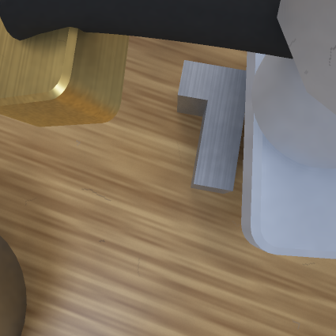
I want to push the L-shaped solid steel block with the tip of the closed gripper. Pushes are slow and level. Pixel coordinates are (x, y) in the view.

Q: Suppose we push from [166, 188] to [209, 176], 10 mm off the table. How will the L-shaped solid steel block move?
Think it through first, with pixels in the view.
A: In the view, it goes mostly right.
The center of mass is at [213, 124].
The push's line passes below the center of mass.
Pushing right, below the center of mass, turns it counterclockwise.
Answer: It slides, and turns counterclockwise by about 25° (seen from above).
